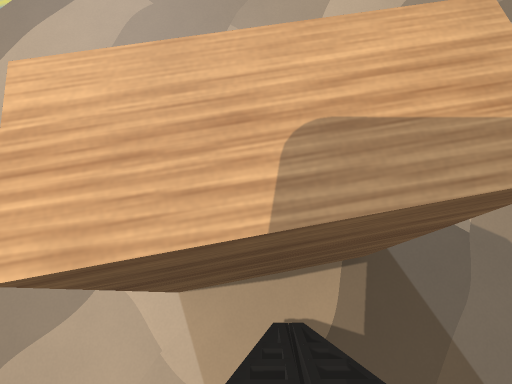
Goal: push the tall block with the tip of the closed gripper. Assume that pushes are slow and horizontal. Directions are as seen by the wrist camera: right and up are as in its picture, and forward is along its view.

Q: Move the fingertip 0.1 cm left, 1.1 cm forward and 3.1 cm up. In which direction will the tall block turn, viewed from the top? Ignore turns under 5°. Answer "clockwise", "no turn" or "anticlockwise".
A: anticlockwise

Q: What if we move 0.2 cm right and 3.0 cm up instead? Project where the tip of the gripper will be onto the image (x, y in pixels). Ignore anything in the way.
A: [293, 234]

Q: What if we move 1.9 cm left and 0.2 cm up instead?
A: [226, 328]
